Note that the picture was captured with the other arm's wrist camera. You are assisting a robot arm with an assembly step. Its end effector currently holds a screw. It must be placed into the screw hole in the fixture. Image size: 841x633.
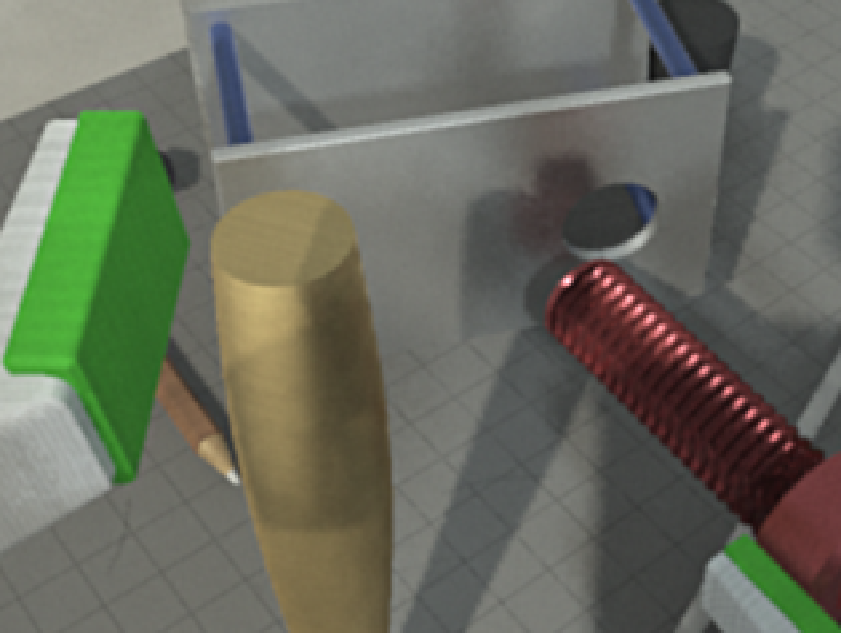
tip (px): [580, 295]
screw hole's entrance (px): [611, 222]
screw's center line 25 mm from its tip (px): [659, 370]
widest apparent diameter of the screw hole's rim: 104 px
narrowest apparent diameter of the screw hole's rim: 72 px
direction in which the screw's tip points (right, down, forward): [-0.62, -0.55, 0.56]
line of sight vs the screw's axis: 58°
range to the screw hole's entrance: 29.3 cm
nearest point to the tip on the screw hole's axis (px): [626, 255]
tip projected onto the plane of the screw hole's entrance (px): [567, 262]

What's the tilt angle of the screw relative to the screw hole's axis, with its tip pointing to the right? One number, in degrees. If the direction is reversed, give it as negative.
-20

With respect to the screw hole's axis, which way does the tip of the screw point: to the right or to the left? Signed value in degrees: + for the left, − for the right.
20

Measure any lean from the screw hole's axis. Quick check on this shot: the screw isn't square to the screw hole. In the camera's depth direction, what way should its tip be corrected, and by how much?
Away from the camera, 7°

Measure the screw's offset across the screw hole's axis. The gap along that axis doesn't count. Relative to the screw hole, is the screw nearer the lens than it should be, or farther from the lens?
Farther

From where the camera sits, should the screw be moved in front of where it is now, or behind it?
in front
